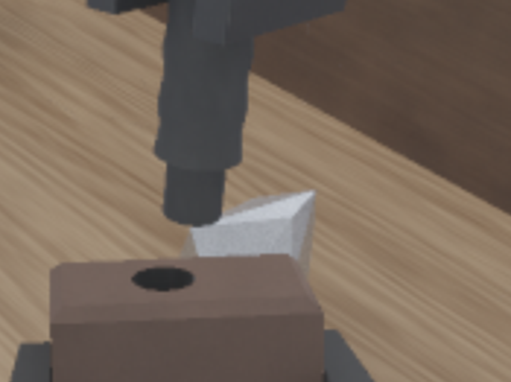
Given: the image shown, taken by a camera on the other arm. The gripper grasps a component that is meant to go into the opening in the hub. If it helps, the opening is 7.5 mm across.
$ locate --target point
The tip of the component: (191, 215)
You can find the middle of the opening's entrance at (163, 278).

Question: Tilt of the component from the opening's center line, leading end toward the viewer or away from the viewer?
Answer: away
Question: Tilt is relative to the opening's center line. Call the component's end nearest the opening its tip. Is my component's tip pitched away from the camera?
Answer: Yes.
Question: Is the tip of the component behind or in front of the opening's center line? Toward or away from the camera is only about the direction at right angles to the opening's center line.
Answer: in front
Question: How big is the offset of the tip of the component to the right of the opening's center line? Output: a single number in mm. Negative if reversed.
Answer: 3.4
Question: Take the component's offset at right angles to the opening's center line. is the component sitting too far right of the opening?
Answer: yes
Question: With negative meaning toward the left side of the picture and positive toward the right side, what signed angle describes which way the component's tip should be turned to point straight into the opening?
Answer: +6°
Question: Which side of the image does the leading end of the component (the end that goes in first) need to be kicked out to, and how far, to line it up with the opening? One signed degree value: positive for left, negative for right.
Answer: -6°
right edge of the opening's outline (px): (195, 278)
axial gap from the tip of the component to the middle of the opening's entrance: 10.3 mm
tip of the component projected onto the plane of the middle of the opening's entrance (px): (193, 302)
